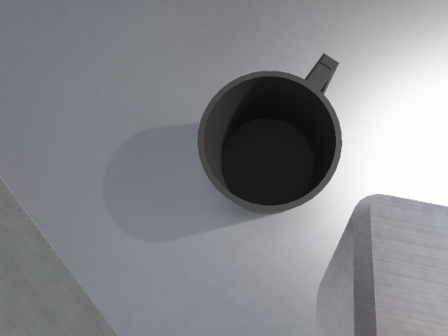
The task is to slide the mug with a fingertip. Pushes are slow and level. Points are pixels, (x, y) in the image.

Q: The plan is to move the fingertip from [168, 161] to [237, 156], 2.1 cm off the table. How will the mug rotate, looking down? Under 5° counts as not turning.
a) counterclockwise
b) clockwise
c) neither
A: c
